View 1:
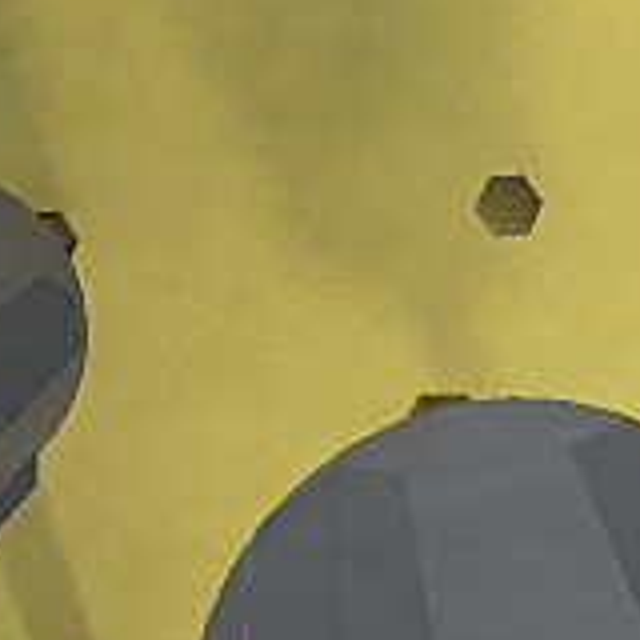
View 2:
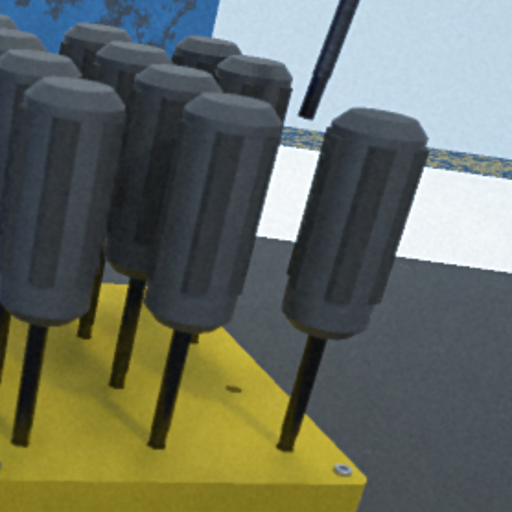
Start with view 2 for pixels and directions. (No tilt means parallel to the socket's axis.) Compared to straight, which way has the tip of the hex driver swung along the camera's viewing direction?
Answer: Toward the camera

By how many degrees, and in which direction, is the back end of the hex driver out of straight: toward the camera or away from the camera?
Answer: 3.1°, away from the camera

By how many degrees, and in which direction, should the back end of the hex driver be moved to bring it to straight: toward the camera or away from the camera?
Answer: 3.1°, toward the camera

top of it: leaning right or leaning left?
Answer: right

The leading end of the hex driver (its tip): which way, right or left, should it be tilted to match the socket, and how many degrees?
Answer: Right, 6.1°
